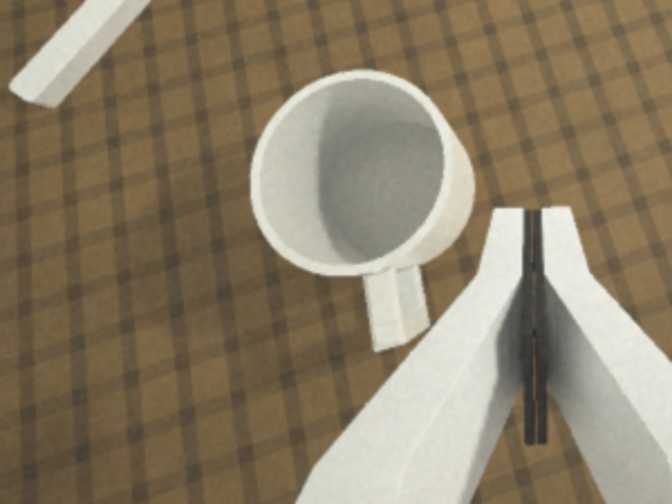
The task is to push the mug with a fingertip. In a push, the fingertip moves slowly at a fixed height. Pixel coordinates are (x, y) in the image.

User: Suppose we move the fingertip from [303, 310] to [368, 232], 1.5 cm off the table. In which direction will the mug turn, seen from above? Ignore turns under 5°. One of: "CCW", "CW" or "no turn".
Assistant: no turn
